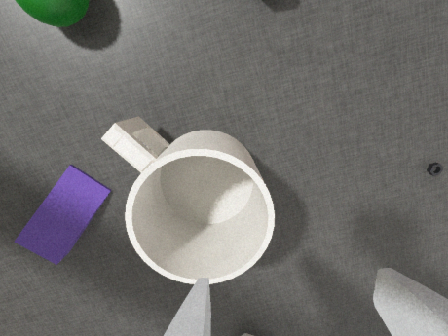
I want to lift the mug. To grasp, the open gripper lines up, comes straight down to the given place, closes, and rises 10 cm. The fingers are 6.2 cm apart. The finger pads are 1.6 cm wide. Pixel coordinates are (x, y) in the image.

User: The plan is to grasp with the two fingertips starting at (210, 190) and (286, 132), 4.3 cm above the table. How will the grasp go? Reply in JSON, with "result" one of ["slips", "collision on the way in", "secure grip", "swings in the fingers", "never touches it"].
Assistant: {"result": "secure grip"}
